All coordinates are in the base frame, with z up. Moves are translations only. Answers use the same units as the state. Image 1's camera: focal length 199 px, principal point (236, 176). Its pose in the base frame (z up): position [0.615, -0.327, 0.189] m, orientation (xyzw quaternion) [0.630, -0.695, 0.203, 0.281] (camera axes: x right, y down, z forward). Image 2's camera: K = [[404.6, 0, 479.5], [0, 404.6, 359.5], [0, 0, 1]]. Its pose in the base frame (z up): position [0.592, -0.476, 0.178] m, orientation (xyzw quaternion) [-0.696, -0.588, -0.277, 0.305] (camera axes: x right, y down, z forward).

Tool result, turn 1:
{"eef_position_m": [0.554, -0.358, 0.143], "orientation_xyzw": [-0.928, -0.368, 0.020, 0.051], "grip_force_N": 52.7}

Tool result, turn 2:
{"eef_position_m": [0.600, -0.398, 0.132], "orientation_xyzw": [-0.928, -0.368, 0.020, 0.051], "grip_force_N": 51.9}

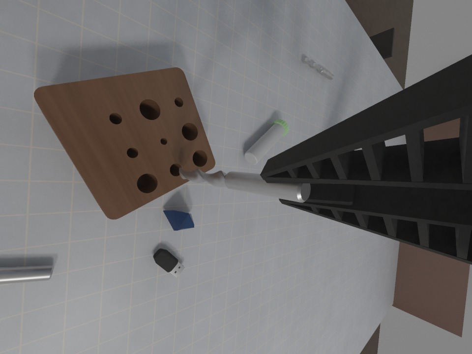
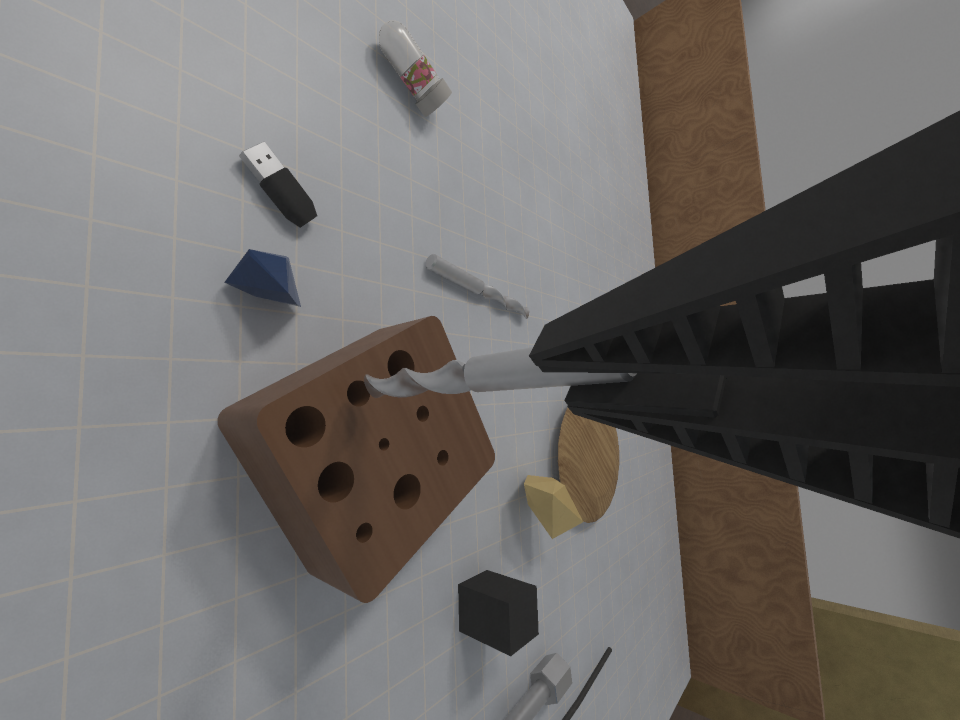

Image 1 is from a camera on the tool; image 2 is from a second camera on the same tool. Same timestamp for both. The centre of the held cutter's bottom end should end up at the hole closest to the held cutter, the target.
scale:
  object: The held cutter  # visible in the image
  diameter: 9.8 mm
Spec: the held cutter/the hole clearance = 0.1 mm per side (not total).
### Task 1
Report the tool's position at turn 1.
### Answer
[0.554, -0.358, 0.143]
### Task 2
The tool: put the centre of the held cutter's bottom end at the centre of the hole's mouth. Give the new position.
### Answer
[0.602, -0.398, 0.122]
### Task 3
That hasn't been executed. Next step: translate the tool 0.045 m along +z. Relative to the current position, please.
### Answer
[0.000, 0.000, 0.045]
